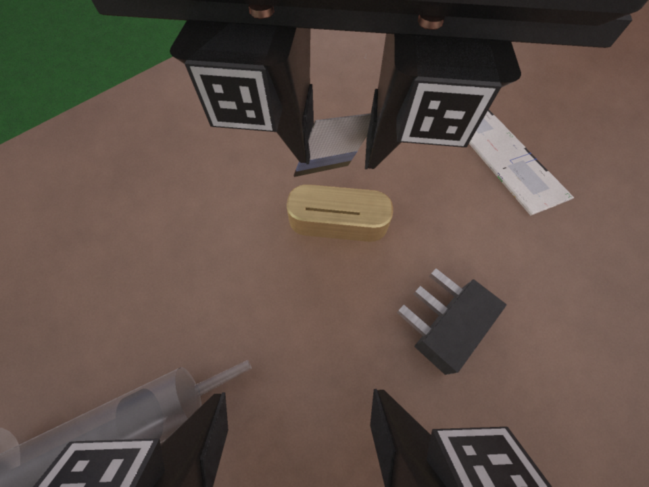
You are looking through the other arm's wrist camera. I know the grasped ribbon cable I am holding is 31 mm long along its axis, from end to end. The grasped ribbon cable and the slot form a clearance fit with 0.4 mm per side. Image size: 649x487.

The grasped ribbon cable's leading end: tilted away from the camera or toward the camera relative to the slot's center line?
away
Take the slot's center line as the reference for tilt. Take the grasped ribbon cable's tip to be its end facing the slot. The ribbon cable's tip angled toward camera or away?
away
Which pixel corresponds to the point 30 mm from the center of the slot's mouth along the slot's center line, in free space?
[334, 167]
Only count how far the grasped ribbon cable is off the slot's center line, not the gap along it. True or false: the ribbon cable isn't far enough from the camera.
False
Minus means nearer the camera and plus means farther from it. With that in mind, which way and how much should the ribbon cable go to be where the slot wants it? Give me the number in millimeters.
-3.3 mm
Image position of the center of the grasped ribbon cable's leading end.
[321, 170]
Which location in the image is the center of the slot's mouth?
[332, 210]
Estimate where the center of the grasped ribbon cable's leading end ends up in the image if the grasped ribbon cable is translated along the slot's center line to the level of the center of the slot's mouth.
[322, 204]
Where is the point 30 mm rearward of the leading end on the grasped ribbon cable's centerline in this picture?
[349, 117]
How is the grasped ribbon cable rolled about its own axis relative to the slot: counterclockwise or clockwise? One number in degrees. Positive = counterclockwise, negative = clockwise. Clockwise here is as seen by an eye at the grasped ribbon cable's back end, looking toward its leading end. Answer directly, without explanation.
31
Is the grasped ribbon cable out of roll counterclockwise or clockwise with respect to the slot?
counterclockwise
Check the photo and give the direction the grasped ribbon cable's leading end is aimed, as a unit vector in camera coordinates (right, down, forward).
[-0.31, 0.35, 0.89]
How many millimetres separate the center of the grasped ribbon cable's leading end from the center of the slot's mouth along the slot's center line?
24.7 mm
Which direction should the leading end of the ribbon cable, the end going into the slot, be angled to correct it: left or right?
right
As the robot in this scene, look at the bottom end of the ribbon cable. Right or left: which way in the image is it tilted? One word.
left
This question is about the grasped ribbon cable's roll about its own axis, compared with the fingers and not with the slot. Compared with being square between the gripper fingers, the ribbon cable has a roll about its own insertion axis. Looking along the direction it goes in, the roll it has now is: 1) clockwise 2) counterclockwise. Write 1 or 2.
2
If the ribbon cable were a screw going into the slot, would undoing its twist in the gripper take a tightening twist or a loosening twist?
It would take a tightening twist of 31 degrees.
